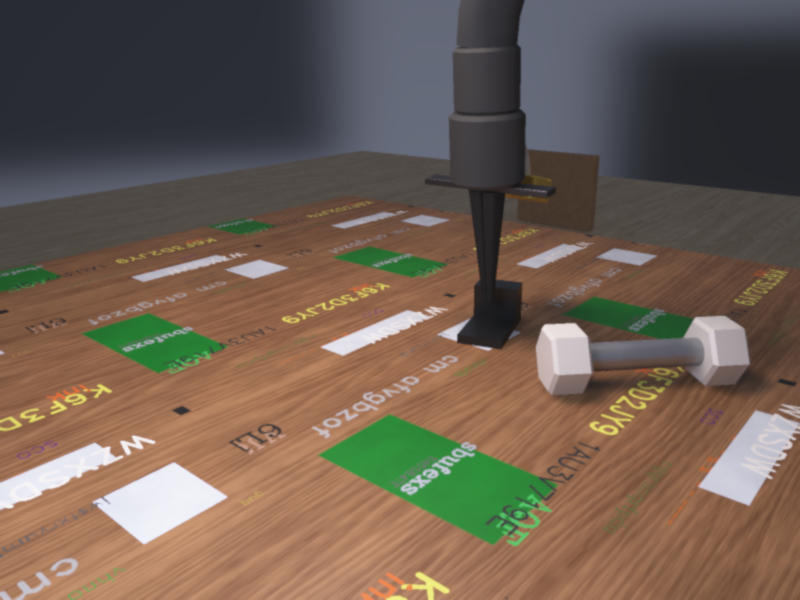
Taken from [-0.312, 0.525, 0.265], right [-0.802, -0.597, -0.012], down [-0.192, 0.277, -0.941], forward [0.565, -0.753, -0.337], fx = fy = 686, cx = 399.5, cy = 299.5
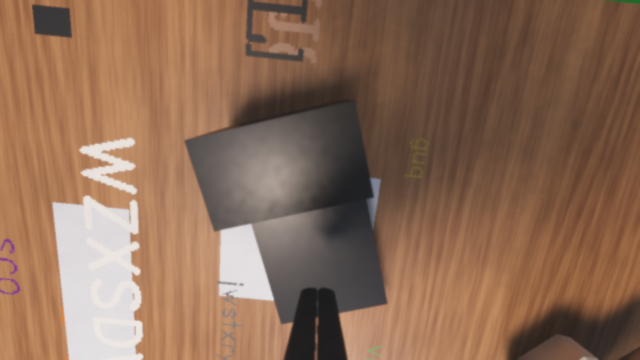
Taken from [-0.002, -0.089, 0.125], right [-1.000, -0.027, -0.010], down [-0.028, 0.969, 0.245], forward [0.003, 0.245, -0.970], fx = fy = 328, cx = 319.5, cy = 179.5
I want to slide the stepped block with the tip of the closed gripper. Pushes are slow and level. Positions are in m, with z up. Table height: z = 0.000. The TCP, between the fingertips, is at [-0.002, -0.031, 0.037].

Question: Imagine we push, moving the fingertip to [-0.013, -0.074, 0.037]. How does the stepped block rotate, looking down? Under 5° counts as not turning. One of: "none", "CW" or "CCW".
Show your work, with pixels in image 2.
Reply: The push goes from [317, 295] to [360, 154].
In image 2, it goes mostly up.
The center of mass is at [300, 189]. Projected to the push's height, it's at [294, 211].
The push's line passes right of the center of mass.
Pushing up, right of the center of mass, turns it counterclockwise.
Answer: CCW

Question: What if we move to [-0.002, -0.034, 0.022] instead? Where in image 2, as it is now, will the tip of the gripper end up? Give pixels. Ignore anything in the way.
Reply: [318, 260]

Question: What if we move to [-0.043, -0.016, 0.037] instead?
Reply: [446, 342]

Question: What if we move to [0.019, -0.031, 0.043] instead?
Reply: [242, 305]

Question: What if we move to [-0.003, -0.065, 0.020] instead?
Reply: [322, 174]

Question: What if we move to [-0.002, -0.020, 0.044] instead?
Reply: [316, 341]

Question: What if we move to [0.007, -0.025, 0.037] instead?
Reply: [288, 311]

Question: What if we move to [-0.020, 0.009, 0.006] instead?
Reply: [358, 336]
